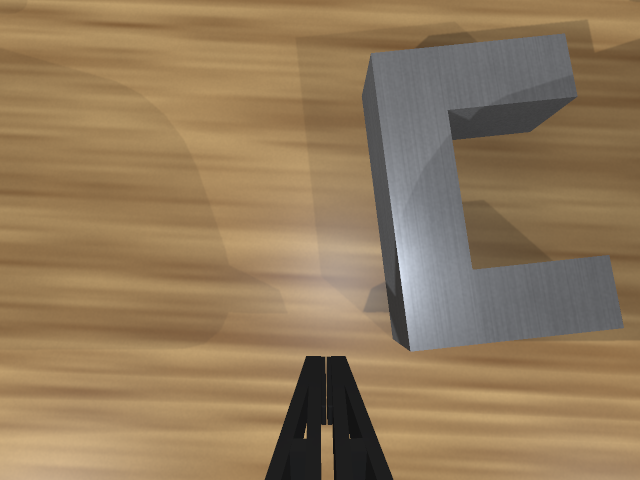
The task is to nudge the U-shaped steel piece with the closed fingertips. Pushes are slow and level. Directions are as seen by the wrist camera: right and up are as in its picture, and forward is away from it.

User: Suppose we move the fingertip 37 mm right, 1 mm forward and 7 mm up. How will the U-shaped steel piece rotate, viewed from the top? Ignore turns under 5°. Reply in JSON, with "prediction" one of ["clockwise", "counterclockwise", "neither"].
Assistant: {"prediction": "counterclockwise"}
